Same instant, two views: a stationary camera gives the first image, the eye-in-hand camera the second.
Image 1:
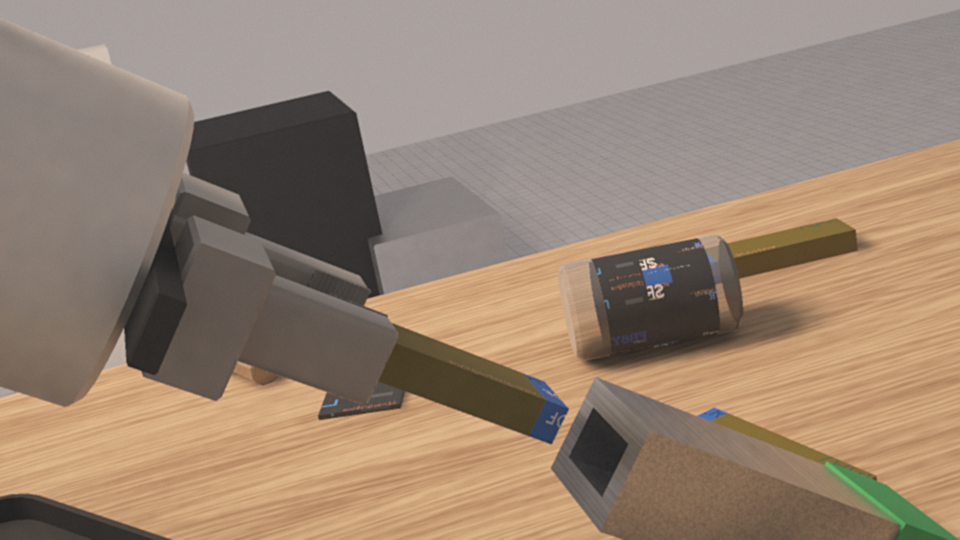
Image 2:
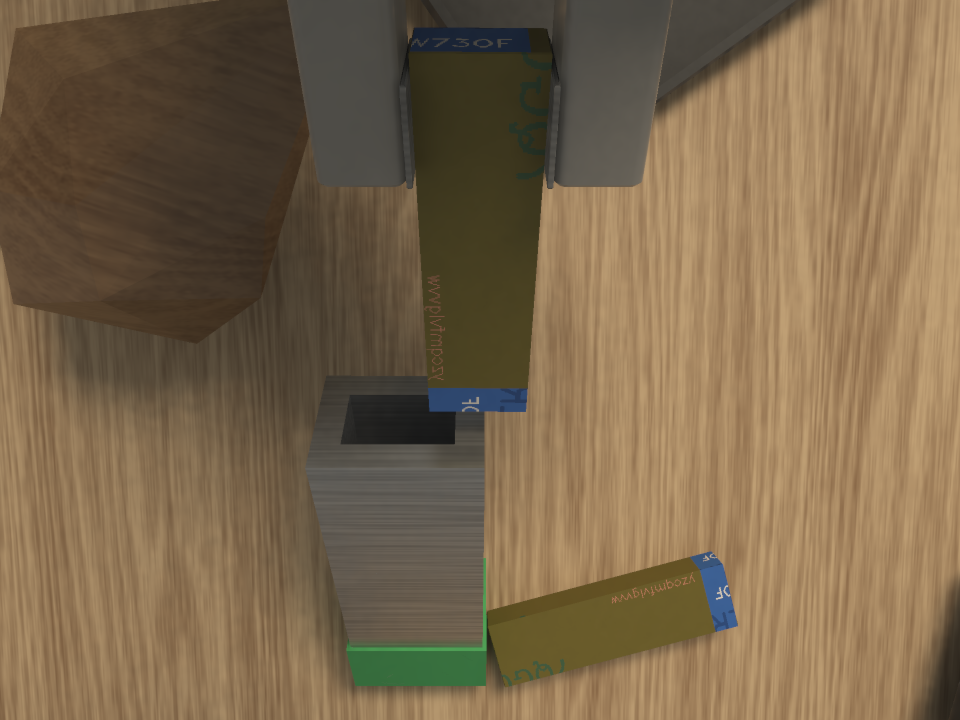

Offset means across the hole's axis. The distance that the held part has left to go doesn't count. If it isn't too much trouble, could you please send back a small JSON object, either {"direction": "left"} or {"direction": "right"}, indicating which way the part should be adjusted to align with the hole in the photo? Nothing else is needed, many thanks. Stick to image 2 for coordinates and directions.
{"direction": "left"}
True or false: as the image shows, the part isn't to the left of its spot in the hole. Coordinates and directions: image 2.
True
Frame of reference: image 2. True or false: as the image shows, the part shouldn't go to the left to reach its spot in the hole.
False
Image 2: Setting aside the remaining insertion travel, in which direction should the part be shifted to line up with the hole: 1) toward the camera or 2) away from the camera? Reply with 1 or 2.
2
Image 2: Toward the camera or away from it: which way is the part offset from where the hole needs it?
Toward
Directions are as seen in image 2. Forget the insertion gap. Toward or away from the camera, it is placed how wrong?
Too much toward the camera
